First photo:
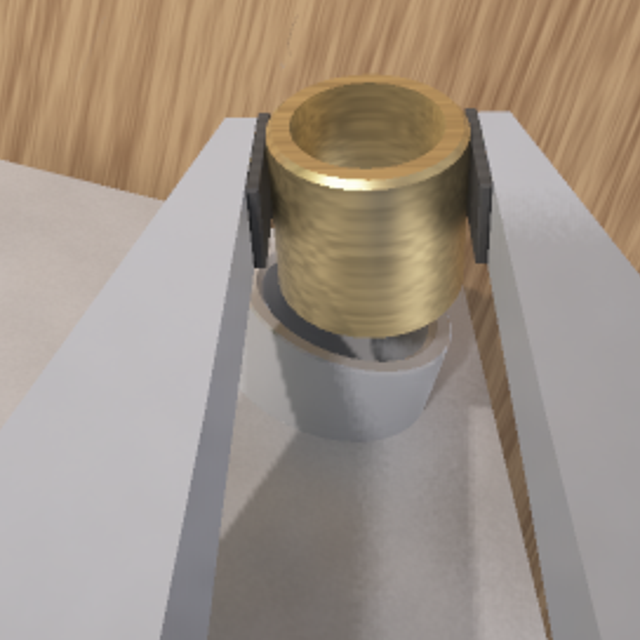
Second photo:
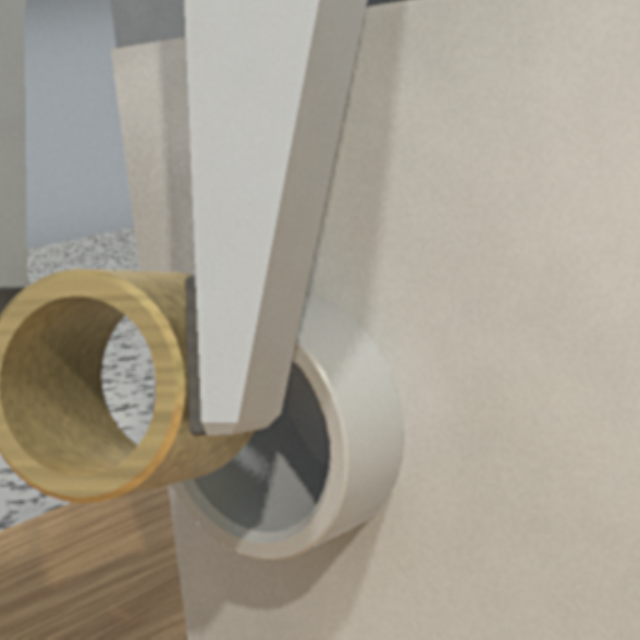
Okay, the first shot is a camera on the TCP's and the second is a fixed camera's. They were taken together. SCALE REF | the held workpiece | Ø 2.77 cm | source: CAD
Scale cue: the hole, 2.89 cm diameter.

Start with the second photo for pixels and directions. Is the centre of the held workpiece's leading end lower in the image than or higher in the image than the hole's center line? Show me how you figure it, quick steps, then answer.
Leading end at (172, 375), hole at (243, 434)
Gap along the axis ≈ 13.2 mm
Pushed straight in, it lands at (236, 355)
Its miss has a component of 77.4 px toward the top of the picture
Scale that way ≈ 7.17 px/mm
Offset = 77.4 / 7.17 = 10.8 mm
So: higher

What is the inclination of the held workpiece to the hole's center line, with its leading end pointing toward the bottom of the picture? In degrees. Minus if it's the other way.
4

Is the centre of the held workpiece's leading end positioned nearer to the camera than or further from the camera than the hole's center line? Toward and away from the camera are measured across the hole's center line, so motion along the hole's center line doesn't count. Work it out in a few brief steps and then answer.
The second photo: leading end at (172, 375), hole at (243, 434)
The first photo: leading end at (370, 268), hole at (348, 297)
Let g be the gap along the axis, d the offset away from the second photo's camera, and s the offset downward in the second photo
s ≈ -10.8 mm
In the second photo it looks 6.2 mm out along the axis: 0.69 g + 0.72 d + 0.03 s = 6.2
In the first photo it looks 1.8 mm across the axis (right is positive): 0.88 d - 0.47 s = 1.8
Solving: g = 13.3 mm, d = -3.7 mm
So: nearer

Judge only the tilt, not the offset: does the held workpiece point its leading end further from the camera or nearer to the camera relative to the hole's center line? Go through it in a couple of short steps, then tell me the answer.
If it were straight, the held workpiece would be seen about 46° from end-on
It's seen about 26° from end-on
Its tail end leans 46 - 26 = 20° nearer to the camera, so its leading end points further from the camera
So: further
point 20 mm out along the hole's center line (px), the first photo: (384, 195)
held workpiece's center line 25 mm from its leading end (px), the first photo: (367, 129)
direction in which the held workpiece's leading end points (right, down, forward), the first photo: [0.03, 0.86, 0.51]
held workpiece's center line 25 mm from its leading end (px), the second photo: (80, 385)
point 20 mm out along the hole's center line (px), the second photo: (144, 472)
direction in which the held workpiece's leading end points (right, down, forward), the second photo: [0.38, 0.06, 0.92]
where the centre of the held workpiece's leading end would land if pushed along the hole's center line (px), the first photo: (345, 339)

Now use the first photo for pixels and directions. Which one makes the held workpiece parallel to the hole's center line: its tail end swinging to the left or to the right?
right
